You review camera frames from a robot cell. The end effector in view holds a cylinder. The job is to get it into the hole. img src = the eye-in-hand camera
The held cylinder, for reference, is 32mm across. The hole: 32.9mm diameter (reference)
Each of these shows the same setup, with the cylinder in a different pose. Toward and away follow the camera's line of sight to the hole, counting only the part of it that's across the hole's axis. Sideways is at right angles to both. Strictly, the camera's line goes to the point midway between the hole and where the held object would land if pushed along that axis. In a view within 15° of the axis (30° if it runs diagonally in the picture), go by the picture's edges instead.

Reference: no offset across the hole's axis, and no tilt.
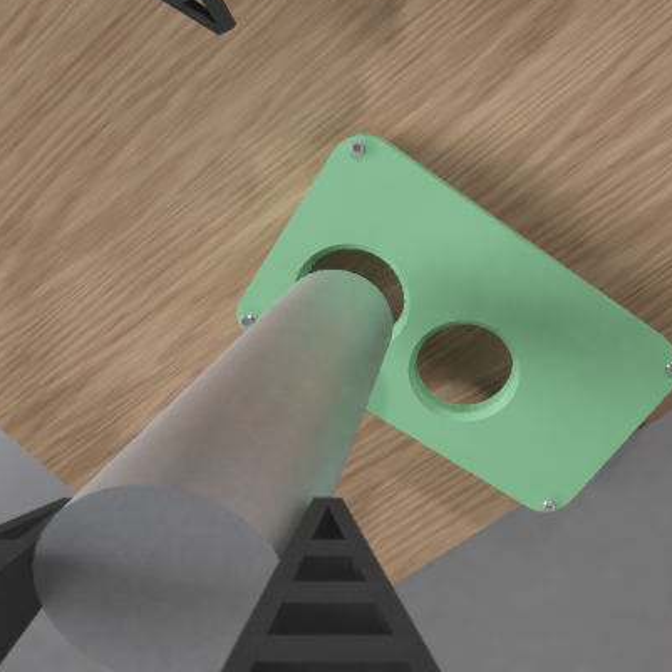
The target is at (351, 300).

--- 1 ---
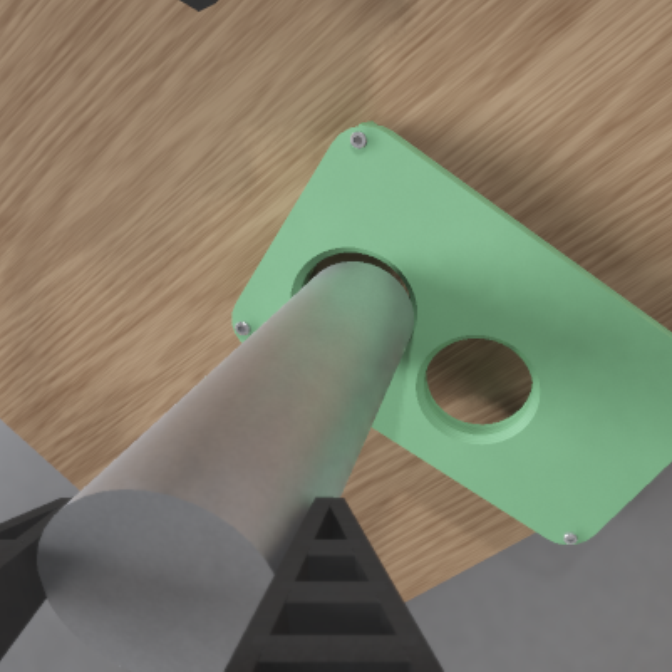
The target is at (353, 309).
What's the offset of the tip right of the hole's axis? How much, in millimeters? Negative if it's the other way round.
2.0
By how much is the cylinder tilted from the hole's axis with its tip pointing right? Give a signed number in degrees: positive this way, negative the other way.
0
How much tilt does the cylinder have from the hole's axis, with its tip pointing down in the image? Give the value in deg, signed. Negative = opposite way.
0
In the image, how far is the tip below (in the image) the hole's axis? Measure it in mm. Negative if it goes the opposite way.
0.7
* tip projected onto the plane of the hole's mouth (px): (360, 311)

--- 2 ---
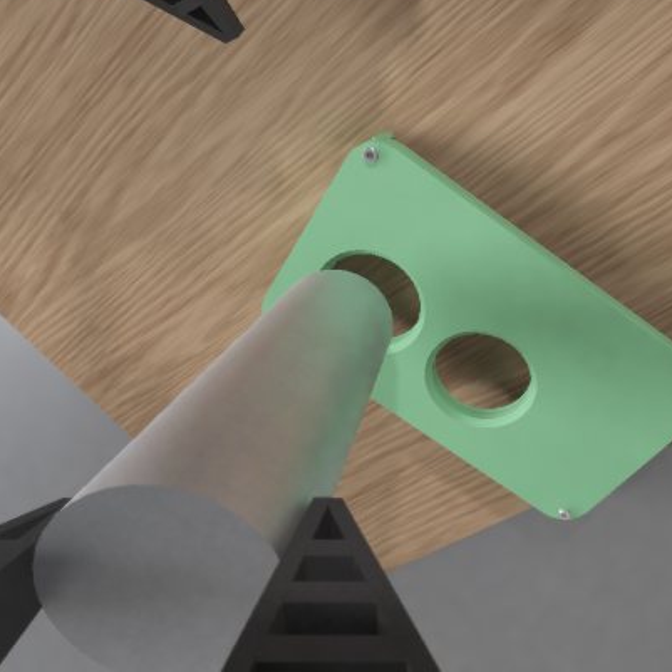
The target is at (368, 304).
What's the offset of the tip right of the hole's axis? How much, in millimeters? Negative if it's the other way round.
-3.9
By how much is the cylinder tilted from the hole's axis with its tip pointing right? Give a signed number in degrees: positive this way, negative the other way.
-3
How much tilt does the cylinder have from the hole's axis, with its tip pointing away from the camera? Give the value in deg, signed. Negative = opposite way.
10
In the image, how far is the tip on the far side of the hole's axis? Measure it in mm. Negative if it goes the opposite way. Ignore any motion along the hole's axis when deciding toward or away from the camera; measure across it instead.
-0.9
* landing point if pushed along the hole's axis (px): (360, 295)

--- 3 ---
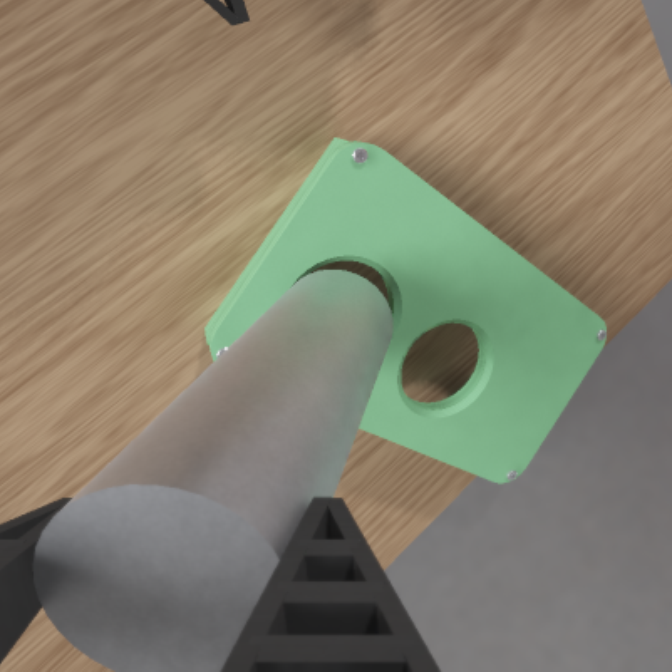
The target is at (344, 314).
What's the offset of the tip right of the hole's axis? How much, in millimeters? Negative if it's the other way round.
-4.7
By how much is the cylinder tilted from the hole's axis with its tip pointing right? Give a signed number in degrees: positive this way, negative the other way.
29
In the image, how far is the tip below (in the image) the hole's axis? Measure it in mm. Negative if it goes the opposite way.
-1.6
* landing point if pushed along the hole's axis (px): (328, 312)

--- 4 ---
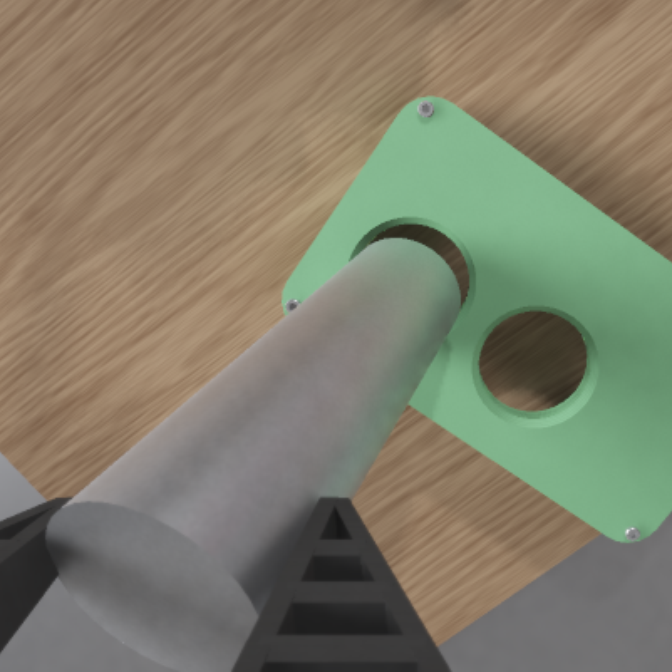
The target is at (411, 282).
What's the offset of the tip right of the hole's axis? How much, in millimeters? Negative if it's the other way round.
-1.2
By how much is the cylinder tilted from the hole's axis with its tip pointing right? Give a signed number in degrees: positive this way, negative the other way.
14
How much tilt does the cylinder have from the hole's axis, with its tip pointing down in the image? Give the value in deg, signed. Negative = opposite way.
-15
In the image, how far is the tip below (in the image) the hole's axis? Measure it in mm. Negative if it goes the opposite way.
1.9
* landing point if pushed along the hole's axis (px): (407, 289)

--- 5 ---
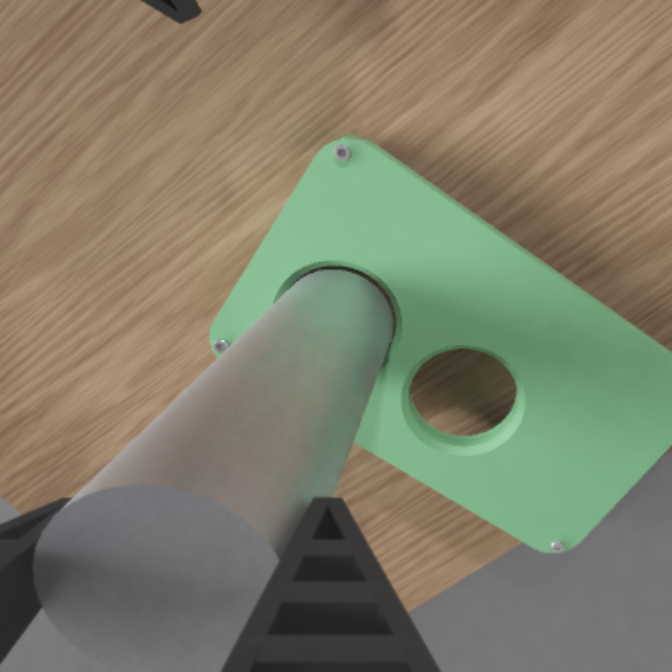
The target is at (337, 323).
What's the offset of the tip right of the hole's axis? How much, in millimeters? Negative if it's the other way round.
-0.1
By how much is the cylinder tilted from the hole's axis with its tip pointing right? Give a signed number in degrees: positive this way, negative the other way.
0
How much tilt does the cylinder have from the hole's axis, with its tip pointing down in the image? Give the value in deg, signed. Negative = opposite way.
0
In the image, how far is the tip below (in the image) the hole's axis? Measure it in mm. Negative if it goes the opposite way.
0.0
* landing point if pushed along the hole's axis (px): (336, 323)

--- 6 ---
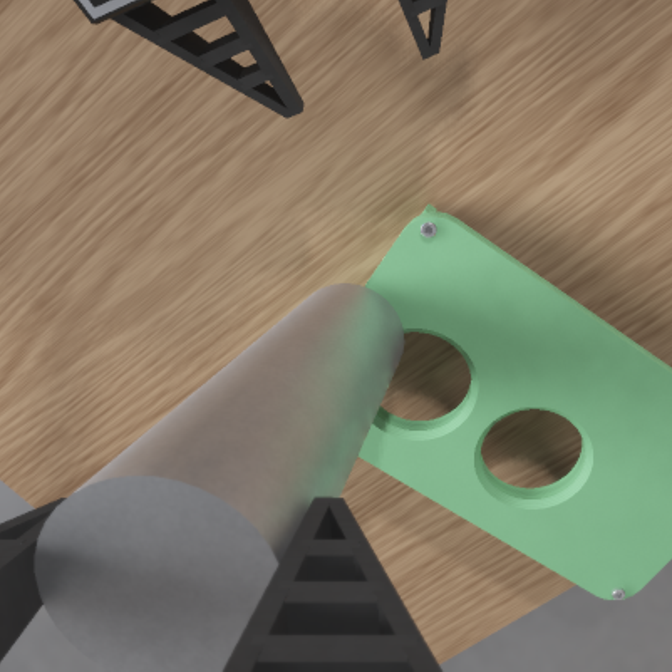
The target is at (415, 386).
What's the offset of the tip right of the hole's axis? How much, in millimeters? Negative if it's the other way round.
-23.0
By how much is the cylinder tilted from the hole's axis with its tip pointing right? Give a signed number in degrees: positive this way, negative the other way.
3
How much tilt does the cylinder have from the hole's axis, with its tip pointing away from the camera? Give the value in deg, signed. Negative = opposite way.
2
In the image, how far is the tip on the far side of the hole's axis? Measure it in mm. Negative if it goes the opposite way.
-8.4
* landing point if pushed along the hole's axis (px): (349, 335)

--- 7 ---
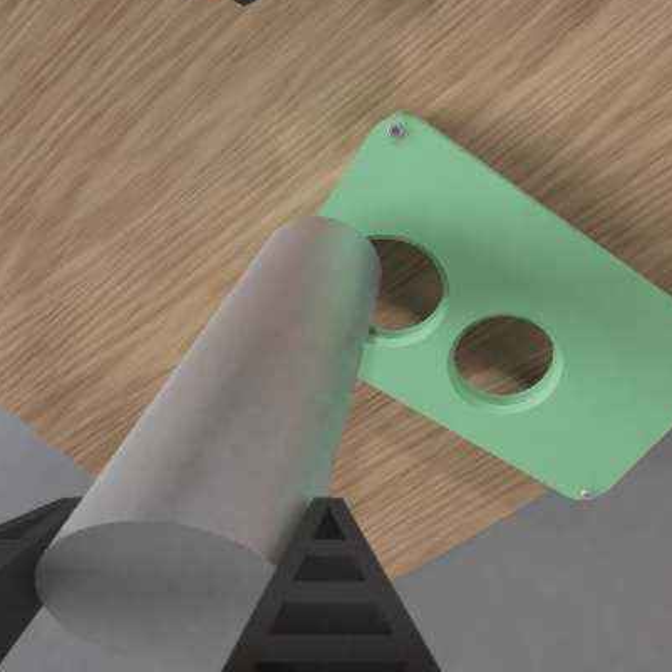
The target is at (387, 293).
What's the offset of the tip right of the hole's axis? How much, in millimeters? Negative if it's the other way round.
-19.2
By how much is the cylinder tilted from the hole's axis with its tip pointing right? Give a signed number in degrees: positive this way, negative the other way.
-4
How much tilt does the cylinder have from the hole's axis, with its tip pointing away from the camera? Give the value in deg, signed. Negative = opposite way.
-6
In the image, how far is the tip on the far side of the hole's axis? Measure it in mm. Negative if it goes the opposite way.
-2.9
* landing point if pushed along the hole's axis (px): (331, 256)
